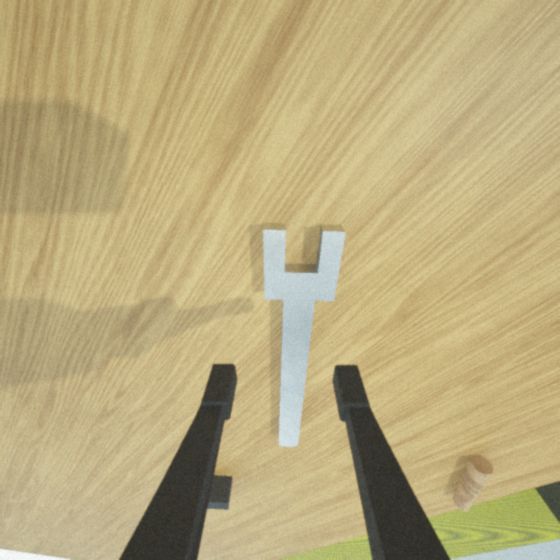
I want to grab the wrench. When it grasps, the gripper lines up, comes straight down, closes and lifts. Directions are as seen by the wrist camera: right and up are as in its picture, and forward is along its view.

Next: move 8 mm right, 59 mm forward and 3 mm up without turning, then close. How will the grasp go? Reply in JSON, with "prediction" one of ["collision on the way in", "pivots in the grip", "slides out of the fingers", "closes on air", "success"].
{"prediction": "success"}

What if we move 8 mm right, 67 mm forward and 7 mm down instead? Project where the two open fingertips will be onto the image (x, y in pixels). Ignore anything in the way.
[268, 343] and [322, 344]

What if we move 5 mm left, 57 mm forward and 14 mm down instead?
[246, 358] and [304, 358]
